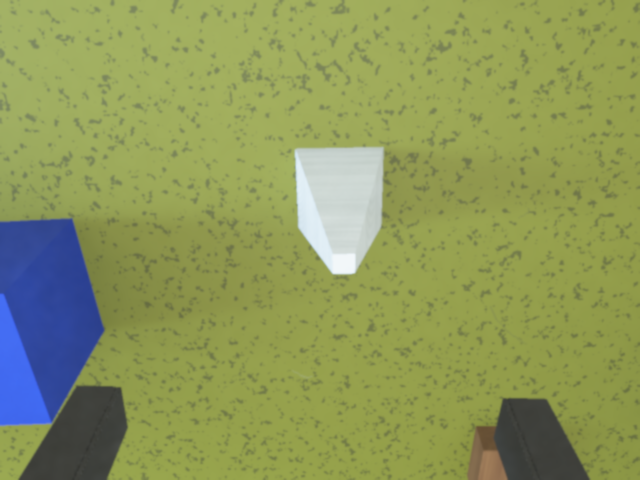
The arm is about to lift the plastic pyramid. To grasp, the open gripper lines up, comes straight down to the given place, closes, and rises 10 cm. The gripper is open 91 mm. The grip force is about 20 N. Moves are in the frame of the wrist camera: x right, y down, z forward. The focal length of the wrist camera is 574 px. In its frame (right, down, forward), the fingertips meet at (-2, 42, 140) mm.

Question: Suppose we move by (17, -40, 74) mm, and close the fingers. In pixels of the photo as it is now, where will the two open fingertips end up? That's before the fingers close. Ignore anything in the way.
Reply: (239, 242) and (483, 249)

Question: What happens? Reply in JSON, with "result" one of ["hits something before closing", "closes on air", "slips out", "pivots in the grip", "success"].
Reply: {"result": "success"}

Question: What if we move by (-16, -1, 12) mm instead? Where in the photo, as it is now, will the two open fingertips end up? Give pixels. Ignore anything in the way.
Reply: (79, 389) and (423, 398)

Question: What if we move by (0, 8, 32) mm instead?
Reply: (160, 402) and (465, 410)

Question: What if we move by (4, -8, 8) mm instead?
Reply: (150, 365) and (503, 375)

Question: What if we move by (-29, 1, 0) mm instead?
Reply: (7, 411) and (380, 422)

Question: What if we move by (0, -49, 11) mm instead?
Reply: (139, 207) and (484, 218)
